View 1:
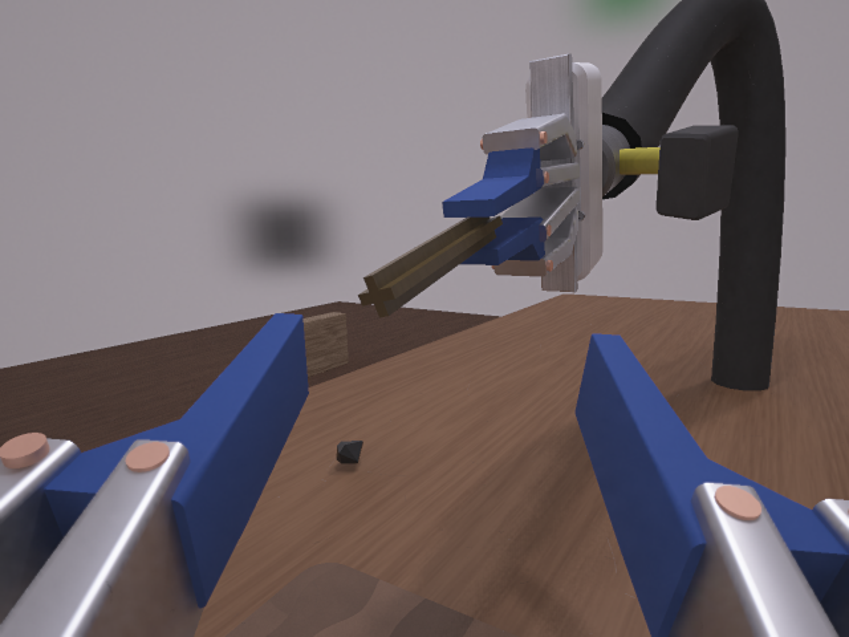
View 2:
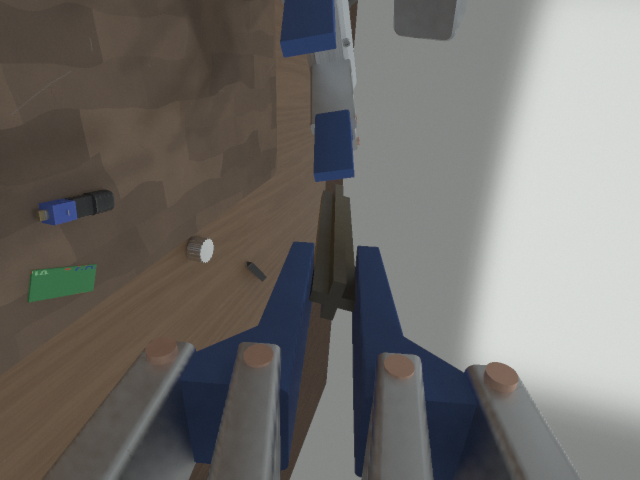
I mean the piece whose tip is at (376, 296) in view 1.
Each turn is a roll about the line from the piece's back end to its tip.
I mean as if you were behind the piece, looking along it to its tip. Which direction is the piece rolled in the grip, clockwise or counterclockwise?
Clockwise
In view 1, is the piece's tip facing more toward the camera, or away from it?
Toward
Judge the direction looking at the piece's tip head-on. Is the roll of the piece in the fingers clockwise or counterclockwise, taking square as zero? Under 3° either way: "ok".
Counterclockwise
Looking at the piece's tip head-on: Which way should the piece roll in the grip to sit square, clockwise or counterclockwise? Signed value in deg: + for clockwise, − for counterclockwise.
14
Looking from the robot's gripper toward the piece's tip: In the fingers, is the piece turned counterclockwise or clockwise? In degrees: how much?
Clockwise, 14°
